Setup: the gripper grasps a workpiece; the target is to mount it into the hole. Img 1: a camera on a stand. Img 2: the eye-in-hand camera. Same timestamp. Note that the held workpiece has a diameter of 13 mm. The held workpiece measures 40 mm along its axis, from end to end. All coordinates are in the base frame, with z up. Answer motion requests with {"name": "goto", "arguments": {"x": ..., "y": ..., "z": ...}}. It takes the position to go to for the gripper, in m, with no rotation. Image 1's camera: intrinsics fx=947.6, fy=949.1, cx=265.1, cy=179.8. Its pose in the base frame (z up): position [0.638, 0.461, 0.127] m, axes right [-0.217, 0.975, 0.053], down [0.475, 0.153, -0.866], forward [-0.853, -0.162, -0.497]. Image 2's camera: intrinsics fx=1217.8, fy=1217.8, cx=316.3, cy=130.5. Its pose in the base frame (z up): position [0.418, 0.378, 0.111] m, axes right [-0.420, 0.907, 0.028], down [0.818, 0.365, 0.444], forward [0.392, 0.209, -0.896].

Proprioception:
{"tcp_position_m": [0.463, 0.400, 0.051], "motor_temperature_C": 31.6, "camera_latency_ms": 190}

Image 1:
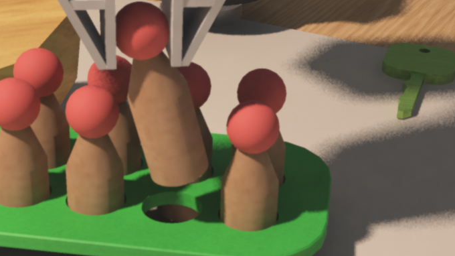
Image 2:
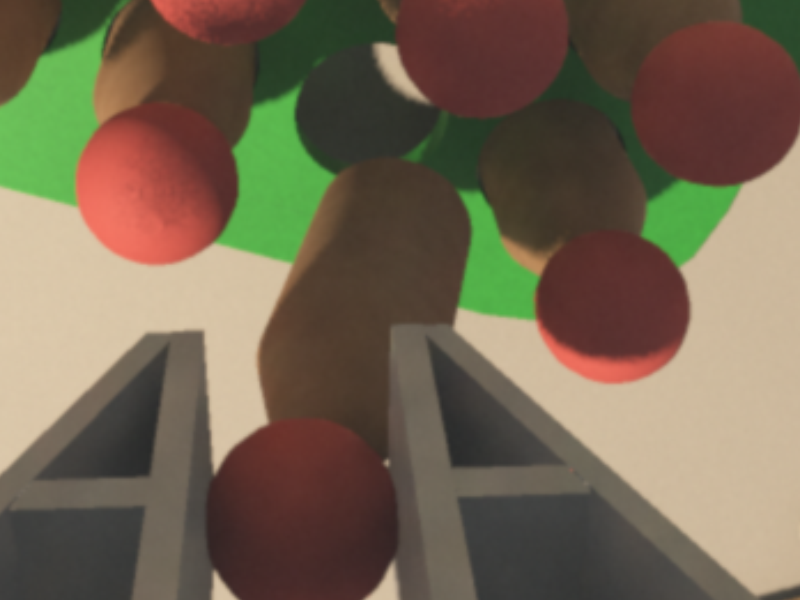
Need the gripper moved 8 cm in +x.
{"name": "goto", "arguments": {"x": 0.543, "y": 0.400, "z": 0.051}}
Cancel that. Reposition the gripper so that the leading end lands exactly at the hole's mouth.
{"name": "goto", "arguments": {"x": 0.460, "y": 0.397, "z": 0.039}}
